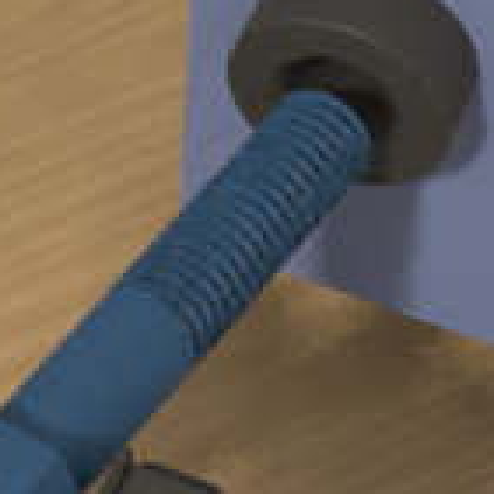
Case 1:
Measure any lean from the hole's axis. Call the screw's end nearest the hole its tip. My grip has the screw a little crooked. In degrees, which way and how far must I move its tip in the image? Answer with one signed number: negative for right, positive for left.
11°
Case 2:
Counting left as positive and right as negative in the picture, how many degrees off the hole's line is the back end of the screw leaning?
11°
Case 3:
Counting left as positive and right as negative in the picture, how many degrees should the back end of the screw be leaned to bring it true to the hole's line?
-11°
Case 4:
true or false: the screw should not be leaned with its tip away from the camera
true
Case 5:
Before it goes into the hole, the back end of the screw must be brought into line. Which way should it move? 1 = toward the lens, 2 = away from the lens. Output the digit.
2
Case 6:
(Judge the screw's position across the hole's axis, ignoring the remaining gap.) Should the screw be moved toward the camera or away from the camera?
toward the camera
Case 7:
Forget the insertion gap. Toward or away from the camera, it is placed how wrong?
Too far away from the camera
